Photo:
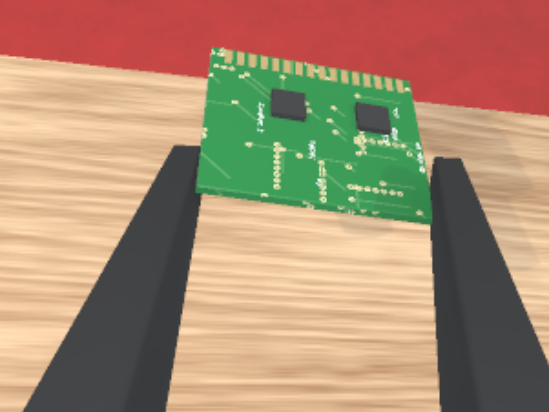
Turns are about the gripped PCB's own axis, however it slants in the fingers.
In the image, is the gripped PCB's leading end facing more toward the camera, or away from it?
Away

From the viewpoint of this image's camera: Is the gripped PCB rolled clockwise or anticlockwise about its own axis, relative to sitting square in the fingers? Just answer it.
Clockwise
